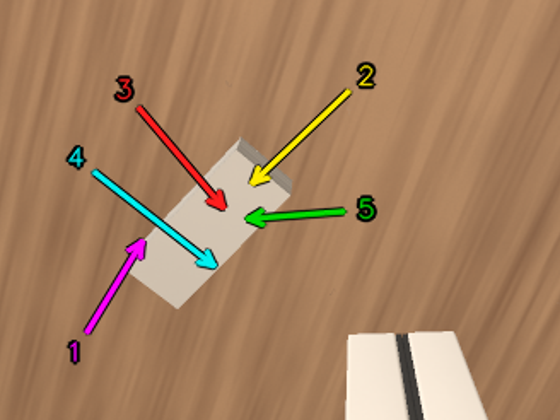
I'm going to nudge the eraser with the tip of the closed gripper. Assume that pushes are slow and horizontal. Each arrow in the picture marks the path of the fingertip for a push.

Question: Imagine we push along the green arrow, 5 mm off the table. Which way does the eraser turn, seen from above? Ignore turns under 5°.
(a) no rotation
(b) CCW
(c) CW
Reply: b
